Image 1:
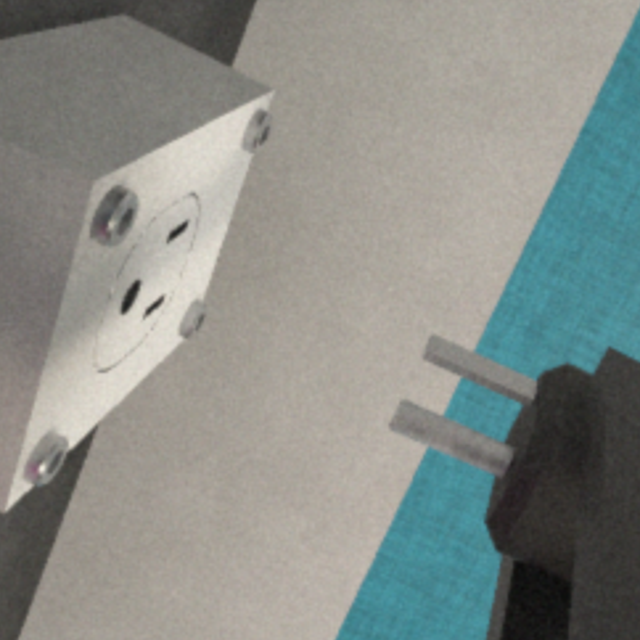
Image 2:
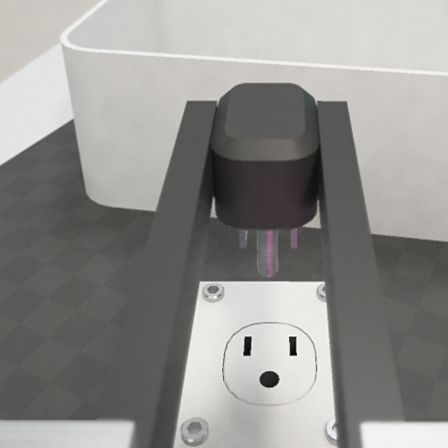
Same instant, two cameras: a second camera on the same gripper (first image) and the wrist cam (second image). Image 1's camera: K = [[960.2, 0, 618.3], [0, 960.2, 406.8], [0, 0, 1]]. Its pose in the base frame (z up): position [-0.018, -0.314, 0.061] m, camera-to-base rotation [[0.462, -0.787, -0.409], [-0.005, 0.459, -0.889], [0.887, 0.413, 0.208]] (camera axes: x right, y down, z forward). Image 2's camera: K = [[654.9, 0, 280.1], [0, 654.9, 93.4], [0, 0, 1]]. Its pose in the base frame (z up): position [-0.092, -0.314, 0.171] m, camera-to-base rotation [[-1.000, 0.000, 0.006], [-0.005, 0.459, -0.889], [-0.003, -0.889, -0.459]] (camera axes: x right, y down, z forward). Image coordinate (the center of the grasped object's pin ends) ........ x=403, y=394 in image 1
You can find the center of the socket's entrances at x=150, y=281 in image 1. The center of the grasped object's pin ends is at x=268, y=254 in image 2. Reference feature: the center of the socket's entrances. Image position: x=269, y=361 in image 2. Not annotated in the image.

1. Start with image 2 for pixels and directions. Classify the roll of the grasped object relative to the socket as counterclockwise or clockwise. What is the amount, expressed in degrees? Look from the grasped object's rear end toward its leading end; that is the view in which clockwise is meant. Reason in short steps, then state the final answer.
Across its leading end, its midline runs from x=239, y=254 to x=297, y=254
Matched to the socket, that would run from x=239, y=254 to x=297, y=254
So it's rolled about 0°
Final answer: 0°
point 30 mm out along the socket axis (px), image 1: x=355, y=373
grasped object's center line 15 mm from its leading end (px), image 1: x=497, y=436
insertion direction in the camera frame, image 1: [-0.89, -0.41, -0.21]
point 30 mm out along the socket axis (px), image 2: x=268, y=277
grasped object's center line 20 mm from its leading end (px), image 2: x=267, y=188
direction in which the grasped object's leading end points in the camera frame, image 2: [0.00, 0.89, 0.46]
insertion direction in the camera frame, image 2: [0.00, 0.89, 0.46]
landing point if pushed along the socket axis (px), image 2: x=269, y=361
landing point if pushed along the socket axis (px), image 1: x=150, y=281
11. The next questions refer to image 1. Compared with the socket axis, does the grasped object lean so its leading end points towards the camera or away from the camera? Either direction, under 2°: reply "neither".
neither
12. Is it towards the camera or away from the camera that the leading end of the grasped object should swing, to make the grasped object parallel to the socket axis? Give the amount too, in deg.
0°
